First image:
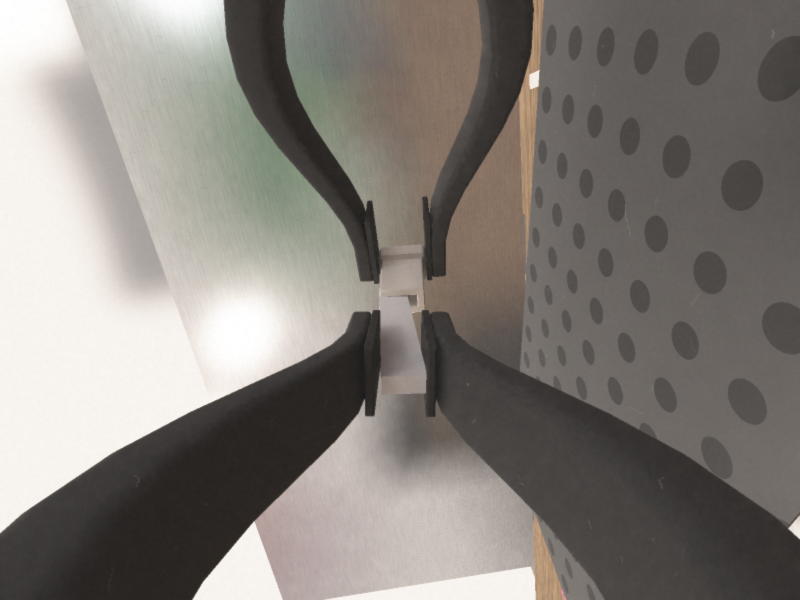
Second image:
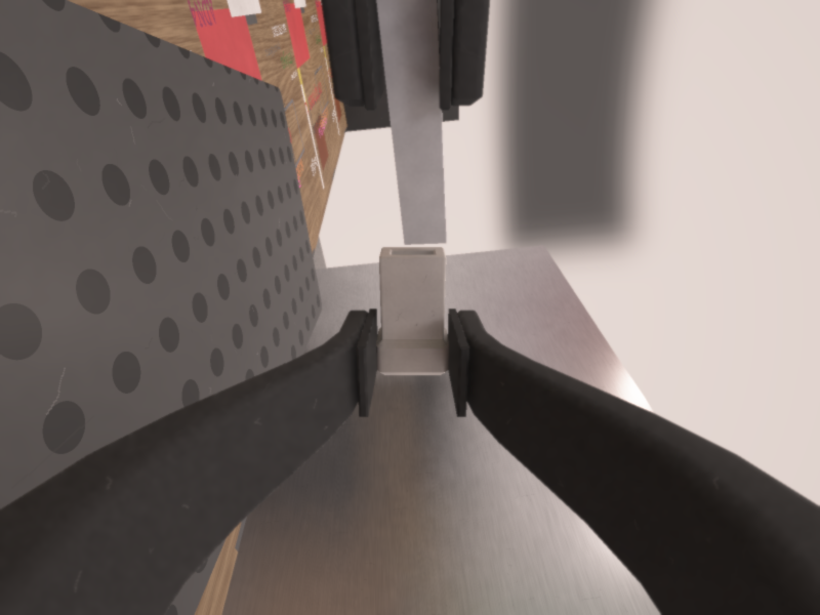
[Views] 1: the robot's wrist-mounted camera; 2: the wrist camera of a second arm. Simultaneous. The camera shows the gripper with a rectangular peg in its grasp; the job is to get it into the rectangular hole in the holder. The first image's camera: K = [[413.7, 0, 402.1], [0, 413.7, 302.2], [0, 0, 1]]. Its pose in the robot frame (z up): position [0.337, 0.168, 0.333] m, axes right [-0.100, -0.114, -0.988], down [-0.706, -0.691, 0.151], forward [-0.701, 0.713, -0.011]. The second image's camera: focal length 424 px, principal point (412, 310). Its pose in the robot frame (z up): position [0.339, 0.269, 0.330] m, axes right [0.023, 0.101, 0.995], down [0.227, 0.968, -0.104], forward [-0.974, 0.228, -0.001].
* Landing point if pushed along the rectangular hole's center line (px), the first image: (393, 296)
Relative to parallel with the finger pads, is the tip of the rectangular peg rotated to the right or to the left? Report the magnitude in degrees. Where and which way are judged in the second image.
Right, 3 degrees
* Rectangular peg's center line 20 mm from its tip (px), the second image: (419, 159)
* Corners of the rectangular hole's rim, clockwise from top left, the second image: (391, 249), (433, 249), (434, 254), (391, 254)
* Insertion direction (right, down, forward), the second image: [0.00, 0.92, 0.38]
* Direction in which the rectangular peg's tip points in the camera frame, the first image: [-0.06, -0.31, 0.95]
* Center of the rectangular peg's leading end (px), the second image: (425, 239)
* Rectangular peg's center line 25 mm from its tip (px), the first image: (396, 328)
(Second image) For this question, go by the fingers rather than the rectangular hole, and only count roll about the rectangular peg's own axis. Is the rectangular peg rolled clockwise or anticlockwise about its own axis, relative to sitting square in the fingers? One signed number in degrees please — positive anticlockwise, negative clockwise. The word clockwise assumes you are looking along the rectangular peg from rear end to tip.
1
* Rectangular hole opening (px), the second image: (412, 251)
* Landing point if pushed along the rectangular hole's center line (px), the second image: (425, 254)
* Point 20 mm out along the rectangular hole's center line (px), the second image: (412, 170)
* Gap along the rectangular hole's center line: 3.8 mm
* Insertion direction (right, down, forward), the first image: [0.00, -0.58, 0.82]
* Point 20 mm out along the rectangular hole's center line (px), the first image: (402, 336)
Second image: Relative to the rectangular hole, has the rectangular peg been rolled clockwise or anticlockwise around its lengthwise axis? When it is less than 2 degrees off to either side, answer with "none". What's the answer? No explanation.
Clockwise
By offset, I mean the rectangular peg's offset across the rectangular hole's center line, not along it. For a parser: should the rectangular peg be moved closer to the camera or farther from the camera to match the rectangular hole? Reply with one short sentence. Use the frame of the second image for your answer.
It should be moved farther from the camera.
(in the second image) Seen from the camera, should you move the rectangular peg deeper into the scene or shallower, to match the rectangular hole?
Deeper
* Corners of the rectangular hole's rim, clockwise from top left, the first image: (387, 297), (416, 295), (417, 306), (389, 308)
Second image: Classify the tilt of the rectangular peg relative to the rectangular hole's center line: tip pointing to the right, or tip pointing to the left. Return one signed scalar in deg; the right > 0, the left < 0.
5
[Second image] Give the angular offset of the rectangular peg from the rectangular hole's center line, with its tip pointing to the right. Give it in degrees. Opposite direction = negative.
5
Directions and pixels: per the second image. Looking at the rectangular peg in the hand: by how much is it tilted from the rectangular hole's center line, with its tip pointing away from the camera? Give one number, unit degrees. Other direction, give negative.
17
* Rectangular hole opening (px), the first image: (402, 301)
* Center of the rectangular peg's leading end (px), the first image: (393, 302)
